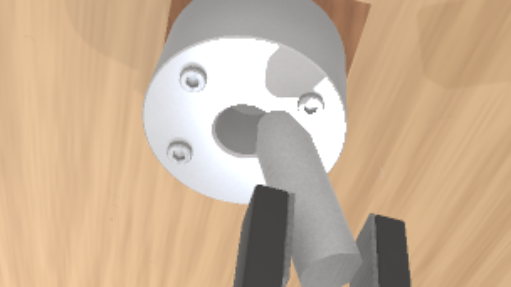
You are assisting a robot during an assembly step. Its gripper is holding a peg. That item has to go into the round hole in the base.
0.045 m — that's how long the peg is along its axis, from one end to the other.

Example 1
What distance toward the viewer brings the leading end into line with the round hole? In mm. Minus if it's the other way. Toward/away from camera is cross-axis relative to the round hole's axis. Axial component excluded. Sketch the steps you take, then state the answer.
Leading end at (275, 122), round hole at (245, 132)
Gap along the axis ≈ 9.0 mm
Pushed straight in, it lands at (277, 101)
Its miss has a component of 34.6 px toward the viewer
Scale that way ≈ 3.18 px/mm
Offset = 34.6 / 3.18 = 10.9 mm
Answer: -10.9

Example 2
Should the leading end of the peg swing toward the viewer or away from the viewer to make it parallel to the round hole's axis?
Away

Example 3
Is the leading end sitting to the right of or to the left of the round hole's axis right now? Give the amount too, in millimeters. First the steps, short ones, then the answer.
Leading end at (275, 122), round hole at (245, 132)
Gap along the axis ≈ 9.0 mm
Pushed straight in, it lands at (277, 101)
Its miss has a component of 27.9 px to the right
Scale that way ≈ 3.88 px/mm
Offset = 27.9 / 3.88 = 7.2 mm
Answer: 7.2 mm right

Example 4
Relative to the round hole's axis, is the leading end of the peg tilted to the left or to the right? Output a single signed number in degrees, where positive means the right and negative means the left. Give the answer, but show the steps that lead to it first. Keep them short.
Leading end at (275, 122)
30 mm back along its center line: (310, 217)
If it were straight, that would be at (265, 204)
The difference has a component of 47.5 px to the right
At about 4.67 px/mm, that's 47.5 / 4.67 = 10.2 mm
Its rear end leans asin(10.2 / 30) = 20° that way, so its leading end points to the left
Answer: -20
